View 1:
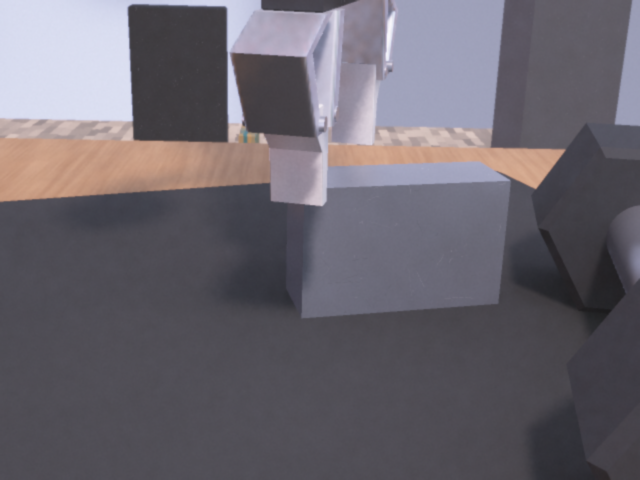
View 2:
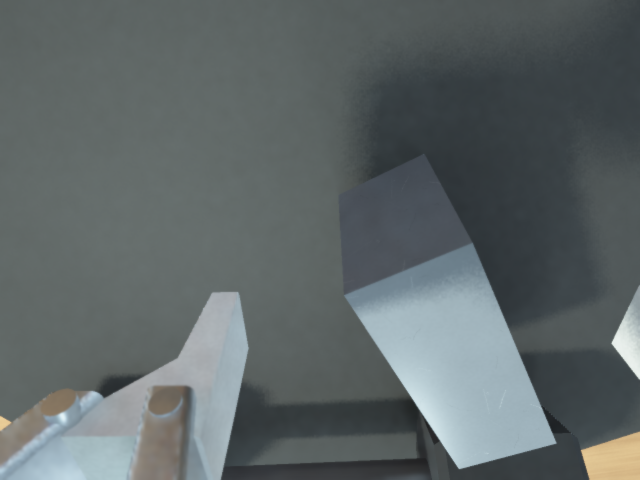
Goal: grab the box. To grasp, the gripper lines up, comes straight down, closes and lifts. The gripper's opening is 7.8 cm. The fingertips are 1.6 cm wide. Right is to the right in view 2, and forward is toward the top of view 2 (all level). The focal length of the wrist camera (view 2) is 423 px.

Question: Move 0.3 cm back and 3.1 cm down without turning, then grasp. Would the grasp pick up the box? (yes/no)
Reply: yes

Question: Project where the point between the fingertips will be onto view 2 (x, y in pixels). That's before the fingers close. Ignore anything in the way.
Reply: (406, 247)

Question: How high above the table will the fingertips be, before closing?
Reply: 1.9 cm
